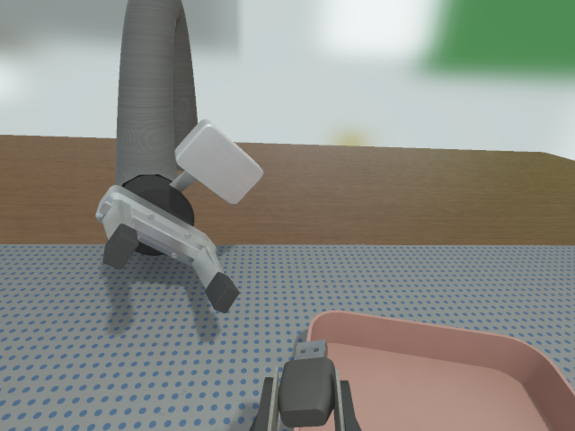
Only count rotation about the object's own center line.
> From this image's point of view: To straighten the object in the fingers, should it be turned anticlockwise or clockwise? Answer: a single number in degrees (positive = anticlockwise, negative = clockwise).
-15.0
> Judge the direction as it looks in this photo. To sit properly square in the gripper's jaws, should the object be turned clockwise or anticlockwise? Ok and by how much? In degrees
Clockwise, 15.0°
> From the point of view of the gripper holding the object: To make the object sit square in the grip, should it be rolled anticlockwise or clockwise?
Clockwise
